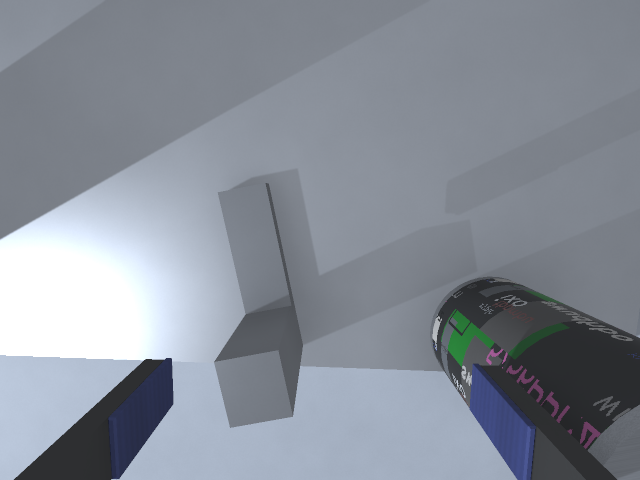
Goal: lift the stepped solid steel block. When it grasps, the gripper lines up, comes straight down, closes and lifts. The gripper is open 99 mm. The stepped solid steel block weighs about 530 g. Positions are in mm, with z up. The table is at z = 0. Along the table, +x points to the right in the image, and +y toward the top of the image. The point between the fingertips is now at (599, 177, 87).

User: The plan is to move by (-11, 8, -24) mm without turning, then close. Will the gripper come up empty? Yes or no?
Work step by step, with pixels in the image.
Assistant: Open fingertips: (170, 331) and (419, 335)
Their height above the table: 63 mm
Way in: clear.
The fingers overlap it by 5 mm from their tips.
They only catch its edge, so the first finger pushes it aside.
Answer: Yes
